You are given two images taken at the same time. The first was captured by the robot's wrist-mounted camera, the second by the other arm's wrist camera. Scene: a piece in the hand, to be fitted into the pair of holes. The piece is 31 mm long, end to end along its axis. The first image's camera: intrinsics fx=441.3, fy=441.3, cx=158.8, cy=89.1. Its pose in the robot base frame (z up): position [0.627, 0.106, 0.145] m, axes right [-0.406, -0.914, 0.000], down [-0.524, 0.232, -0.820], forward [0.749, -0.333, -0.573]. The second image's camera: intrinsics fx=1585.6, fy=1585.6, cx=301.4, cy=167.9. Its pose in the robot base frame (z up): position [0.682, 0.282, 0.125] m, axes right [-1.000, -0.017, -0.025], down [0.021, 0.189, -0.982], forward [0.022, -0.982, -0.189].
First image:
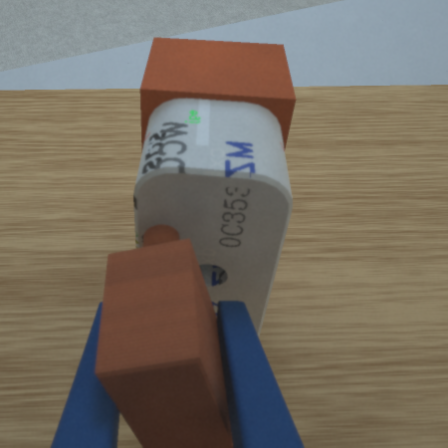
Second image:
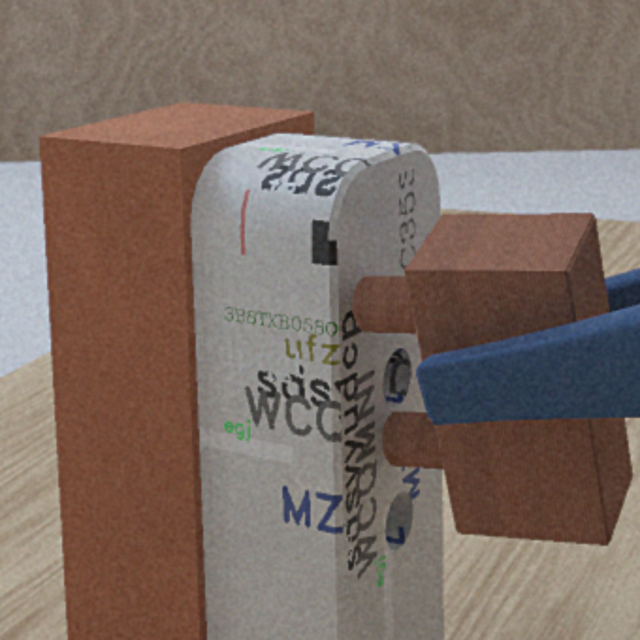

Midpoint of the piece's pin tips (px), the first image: [174, 267]
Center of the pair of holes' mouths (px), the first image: [206, 301]
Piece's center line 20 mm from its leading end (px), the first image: [178, 363]
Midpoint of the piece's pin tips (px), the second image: [376, 372]
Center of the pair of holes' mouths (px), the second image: [398, 450]
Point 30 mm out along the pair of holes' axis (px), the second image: [603, 489]
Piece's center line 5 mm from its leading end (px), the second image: [411, 373]
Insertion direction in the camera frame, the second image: [-0.85, -0.08, 0.52]
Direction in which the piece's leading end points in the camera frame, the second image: [-0.91, 0.02, 0.42]
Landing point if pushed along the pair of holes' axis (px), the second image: [369, 371]
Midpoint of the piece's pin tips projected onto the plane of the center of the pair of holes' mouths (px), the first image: [174, 263]
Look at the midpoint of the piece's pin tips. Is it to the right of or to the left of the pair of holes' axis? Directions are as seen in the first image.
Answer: Left
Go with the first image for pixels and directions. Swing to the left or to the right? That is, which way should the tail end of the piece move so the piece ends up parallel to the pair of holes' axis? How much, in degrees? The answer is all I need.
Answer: 7° left
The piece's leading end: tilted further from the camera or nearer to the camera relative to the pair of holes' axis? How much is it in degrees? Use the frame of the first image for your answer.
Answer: 4° further
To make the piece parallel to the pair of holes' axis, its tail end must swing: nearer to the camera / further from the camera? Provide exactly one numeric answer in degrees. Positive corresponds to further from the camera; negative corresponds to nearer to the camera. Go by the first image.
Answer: 4
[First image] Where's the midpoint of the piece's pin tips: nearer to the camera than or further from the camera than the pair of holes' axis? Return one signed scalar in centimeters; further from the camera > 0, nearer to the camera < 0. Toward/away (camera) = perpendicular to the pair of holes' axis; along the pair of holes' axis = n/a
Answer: -1.37
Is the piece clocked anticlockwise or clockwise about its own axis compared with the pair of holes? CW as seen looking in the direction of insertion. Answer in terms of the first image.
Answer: Anticlockwise
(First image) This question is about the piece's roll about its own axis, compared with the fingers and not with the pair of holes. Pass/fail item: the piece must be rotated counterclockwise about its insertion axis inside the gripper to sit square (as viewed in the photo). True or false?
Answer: False
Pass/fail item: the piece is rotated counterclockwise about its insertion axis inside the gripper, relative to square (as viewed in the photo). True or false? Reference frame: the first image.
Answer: True
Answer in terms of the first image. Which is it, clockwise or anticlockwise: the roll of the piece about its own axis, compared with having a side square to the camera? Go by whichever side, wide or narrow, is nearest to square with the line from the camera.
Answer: Anticlockwise
